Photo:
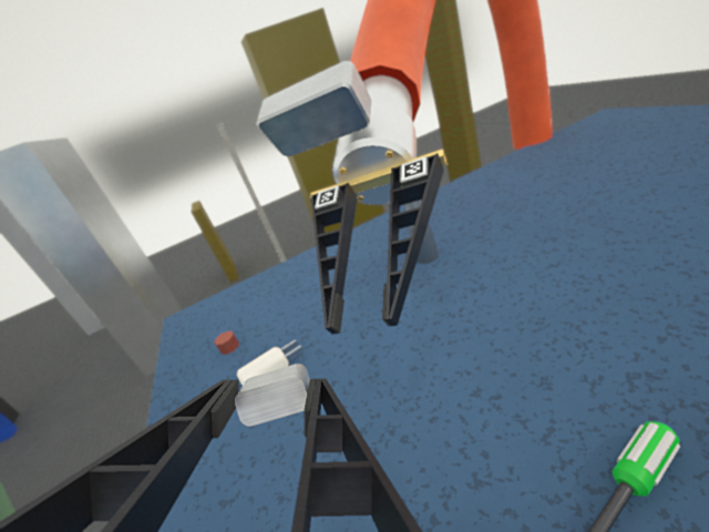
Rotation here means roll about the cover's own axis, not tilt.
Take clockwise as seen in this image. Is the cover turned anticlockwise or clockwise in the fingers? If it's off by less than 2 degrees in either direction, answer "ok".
Anticlockwise

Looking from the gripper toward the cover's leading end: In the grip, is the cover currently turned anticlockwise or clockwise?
Anticlockwise

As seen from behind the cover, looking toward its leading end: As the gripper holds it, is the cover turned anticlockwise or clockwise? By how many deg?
16 degrees anticlockwise

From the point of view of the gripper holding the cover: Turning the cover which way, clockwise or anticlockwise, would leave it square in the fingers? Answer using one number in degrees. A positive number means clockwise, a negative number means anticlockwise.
+16
